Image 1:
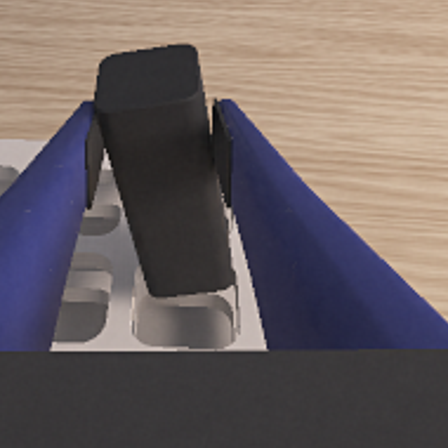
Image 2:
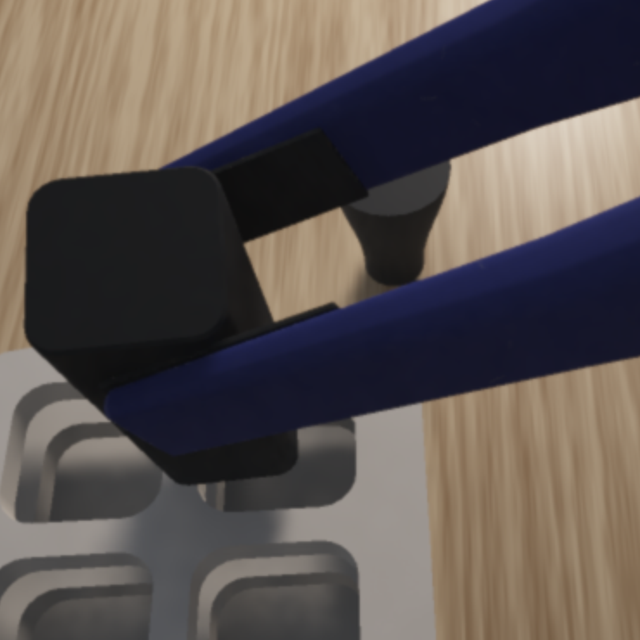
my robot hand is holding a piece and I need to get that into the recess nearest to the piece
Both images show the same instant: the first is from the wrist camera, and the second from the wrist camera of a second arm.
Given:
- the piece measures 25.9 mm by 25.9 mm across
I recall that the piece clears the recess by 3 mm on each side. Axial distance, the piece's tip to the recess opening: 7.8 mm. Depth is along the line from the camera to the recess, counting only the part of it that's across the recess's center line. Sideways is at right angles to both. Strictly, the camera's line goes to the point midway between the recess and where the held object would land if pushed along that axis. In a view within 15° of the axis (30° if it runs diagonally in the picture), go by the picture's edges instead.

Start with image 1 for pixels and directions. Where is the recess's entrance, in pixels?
(185, 298)

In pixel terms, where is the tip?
(189, 260)

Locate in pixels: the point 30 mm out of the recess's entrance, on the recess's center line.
(187, 231)

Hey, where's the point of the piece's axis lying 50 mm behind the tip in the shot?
(160, 134)

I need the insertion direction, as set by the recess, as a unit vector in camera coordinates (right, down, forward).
[0.00, 0.82, 0.57]

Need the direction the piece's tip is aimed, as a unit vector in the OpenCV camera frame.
[0.17, 0.82, 0.54]

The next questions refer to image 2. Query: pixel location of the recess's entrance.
(277, 437)

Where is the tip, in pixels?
(230, 418)

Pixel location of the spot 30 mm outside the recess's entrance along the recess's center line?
(254, 362)

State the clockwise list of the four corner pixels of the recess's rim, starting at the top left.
(204, 374), (354, 367), (357, 505), (194, 514)

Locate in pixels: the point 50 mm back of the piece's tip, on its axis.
(163, 315)

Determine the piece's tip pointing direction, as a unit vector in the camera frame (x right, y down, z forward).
[-0.02, 0.33, 0.95]

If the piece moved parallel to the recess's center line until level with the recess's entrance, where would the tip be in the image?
(237, 436)

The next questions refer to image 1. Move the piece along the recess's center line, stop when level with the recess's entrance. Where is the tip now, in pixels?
(188, 276)

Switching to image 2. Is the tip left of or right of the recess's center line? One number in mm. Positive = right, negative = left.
-7.5

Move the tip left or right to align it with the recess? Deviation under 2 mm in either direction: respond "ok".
Right

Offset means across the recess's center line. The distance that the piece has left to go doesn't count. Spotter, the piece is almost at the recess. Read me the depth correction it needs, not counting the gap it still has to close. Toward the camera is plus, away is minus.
+3.4 mm

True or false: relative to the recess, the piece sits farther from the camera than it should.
True

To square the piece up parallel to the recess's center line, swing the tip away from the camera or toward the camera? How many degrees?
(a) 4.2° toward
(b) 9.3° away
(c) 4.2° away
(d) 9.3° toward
d

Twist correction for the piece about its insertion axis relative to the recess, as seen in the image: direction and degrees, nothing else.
clockwise 3.3°

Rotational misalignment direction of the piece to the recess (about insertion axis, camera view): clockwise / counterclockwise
counterclockwise

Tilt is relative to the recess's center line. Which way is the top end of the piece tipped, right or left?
It's tipped left.
